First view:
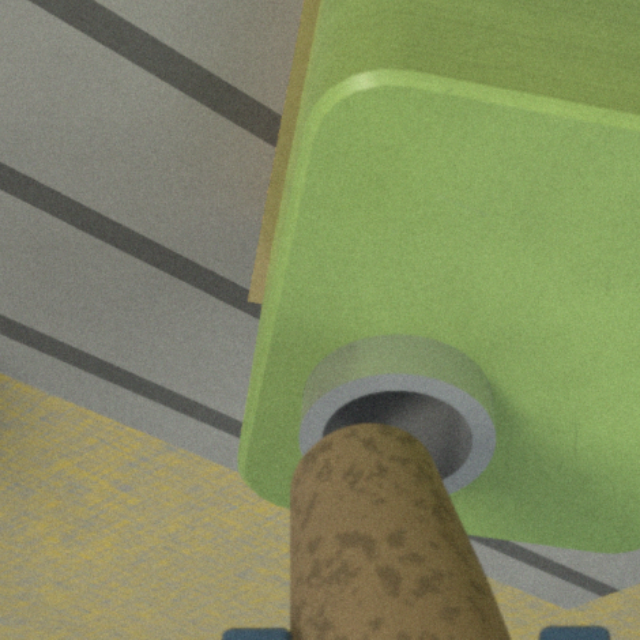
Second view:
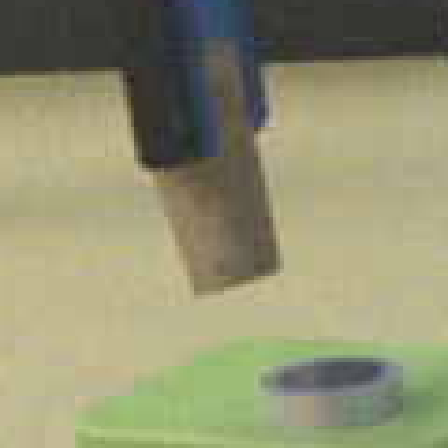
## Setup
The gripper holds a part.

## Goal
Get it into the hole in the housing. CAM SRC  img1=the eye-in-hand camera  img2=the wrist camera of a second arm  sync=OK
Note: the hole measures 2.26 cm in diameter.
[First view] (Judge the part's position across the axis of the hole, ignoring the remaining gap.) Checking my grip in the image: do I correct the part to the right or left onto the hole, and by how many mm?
Right, 4 mm
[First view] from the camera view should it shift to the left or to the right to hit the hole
to the right
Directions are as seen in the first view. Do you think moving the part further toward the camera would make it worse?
Yes
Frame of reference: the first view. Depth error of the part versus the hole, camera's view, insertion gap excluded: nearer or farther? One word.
nearer
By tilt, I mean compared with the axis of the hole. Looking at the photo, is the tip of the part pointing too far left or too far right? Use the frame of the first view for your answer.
It's pointing too far left.
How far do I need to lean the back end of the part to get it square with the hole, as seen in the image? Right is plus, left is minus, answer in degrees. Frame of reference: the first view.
-10°
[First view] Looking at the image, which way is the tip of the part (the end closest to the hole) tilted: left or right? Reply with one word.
left
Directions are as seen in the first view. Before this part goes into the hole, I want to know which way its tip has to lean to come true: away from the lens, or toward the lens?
Toward the lens
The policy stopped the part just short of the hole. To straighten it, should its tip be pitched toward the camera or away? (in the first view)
Its tip should be pitched toward the camera.
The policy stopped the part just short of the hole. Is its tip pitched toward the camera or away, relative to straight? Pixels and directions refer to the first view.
Its tip is pitched away from the camera.
